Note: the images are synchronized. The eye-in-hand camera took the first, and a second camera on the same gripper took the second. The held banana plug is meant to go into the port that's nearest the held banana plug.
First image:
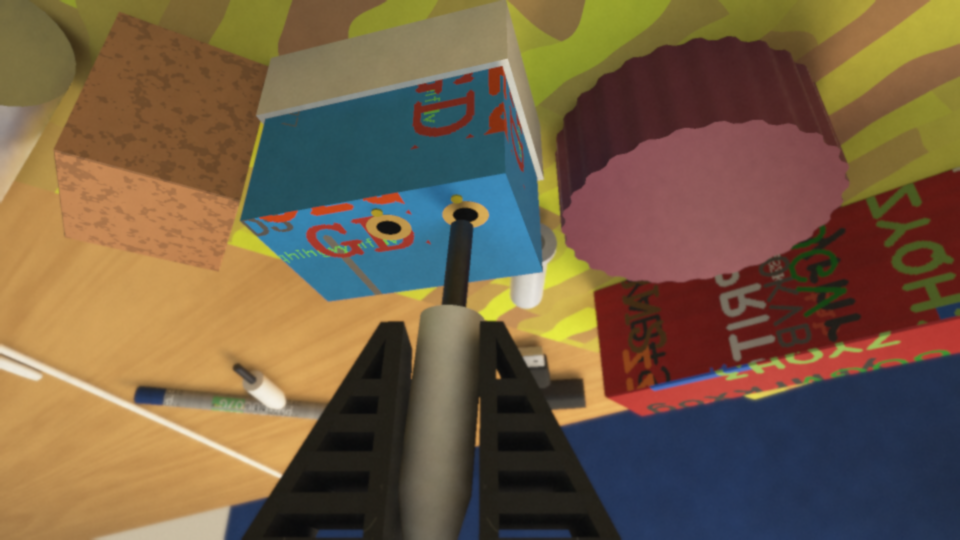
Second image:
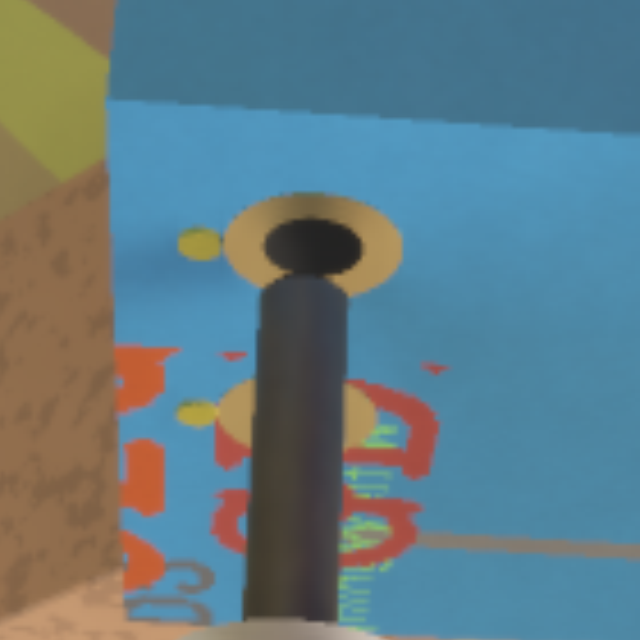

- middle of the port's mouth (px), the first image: (465, 214)
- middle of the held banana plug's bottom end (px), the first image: (462, 223)
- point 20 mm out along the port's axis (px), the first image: (463, 319)
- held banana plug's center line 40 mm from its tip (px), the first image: (437, 463)
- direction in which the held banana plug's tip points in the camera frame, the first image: [0.07, -0.87, 0.48]
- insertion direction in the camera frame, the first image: [0.00, -0.86, 0.51]
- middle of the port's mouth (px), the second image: (313, 247)
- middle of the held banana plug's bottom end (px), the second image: (304, 288)
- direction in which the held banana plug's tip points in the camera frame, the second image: [0.03, -0.90, 0.43]
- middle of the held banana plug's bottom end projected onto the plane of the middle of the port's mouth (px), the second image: (305, 252)
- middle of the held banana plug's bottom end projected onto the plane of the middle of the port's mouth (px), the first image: (462, 214)
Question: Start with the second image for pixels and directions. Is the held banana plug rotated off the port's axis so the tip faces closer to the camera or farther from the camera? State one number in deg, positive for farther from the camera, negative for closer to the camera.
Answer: -4
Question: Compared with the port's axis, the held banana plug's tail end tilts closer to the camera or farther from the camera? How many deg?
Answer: farther, 4 degrees
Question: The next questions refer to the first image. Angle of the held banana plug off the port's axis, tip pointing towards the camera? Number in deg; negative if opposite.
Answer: 2
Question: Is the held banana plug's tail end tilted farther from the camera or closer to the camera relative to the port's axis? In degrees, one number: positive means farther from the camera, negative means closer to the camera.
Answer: 2
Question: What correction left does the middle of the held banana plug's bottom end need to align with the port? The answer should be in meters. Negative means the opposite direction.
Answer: -0.0005
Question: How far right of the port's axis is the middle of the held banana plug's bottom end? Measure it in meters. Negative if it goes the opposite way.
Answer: -0.0005
